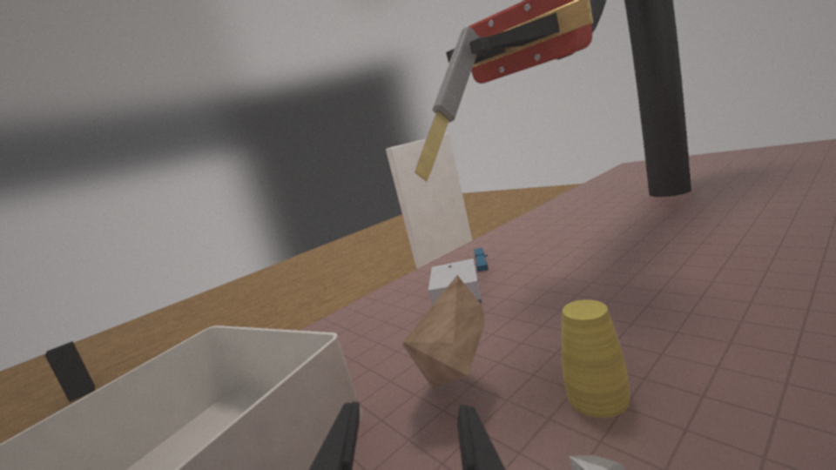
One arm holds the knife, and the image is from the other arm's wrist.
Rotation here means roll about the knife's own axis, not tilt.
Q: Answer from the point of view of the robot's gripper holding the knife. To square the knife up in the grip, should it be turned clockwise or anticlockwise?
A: anticlockwise
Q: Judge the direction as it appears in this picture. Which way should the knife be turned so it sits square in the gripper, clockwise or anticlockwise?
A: clockwise
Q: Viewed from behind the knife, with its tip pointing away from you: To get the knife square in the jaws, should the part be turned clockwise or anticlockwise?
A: anticlockwise
